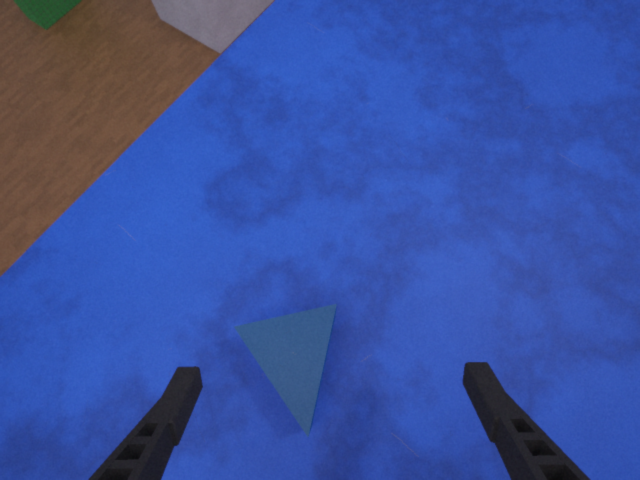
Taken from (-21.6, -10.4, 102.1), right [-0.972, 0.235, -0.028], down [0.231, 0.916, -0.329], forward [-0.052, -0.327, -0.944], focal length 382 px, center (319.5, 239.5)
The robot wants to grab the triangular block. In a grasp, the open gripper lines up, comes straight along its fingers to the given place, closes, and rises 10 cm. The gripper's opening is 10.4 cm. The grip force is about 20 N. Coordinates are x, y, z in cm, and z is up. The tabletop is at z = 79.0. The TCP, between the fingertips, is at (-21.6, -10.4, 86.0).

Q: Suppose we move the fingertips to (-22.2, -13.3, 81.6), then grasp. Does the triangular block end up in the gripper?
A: Yes.
